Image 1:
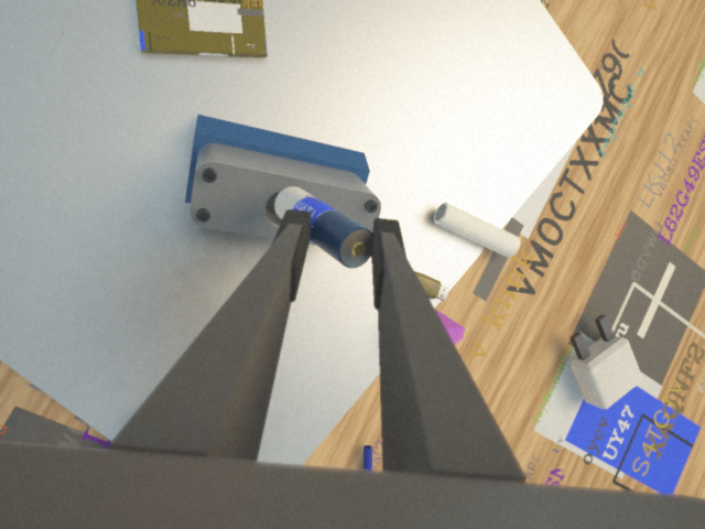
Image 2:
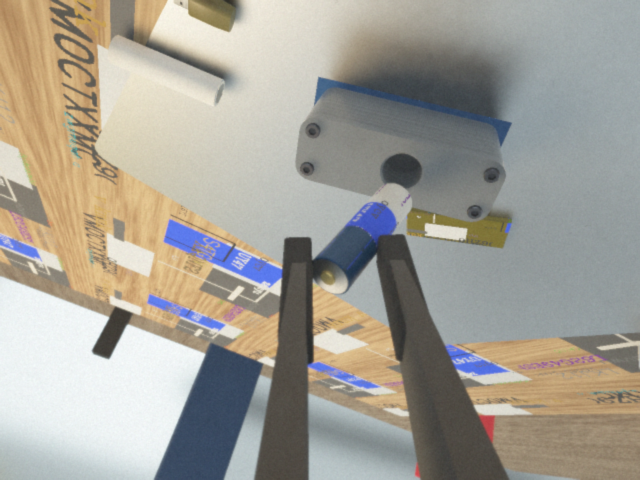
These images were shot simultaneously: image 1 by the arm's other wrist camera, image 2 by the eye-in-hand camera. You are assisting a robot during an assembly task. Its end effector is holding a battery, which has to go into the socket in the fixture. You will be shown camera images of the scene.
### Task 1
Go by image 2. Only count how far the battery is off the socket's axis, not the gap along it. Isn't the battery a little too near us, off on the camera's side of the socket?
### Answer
No
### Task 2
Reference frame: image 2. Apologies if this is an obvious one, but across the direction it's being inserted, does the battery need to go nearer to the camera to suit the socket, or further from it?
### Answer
nearer
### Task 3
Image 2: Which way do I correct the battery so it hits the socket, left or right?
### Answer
right
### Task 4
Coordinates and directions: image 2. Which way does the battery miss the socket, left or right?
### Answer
left
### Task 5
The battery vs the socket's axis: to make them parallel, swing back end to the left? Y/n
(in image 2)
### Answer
No
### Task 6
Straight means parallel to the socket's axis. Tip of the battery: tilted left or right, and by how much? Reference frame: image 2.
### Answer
Right by 18°
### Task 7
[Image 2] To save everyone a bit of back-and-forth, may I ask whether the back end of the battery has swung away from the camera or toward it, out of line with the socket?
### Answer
Away
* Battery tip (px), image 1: [290, 203]
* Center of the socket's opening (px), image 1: [284, 209]
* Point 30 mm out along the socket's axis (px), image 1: [293, 235]
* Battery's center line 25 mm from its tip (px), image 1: [320, 223]
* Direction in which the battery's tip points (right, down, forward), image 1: [-0.53, -0.39, 0.76]
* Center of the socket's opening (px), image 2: [401, 172]
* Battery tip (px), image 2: [394, 199]
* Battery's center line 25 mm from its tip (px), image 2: [365, 233]
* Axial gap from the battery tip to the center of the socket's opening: 10.8 mm
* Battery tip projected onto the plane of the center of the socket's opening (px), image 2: [397, 185]
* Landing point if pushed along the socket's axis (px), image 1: [287, 195]
